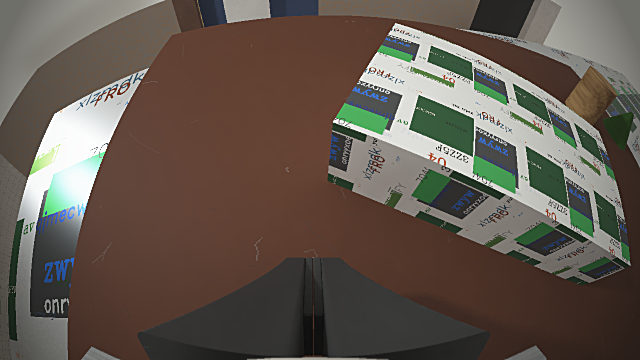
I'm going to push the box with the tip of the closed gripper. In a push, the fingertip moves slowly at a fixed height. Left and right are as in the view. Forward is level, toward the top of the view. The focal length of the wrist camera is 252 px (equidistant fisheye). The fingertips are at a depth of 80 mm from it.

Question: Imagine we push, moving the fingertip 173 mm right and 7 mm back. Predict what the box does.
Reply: It slides, and turns counterclockwise by about 15° (seen from above).

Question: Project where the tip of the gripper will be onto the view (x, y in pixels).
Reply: (599, 247)

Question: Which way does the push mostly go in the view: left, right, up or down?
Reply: right

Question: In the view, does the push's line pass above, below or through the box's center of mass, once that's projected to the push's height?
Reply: Below it
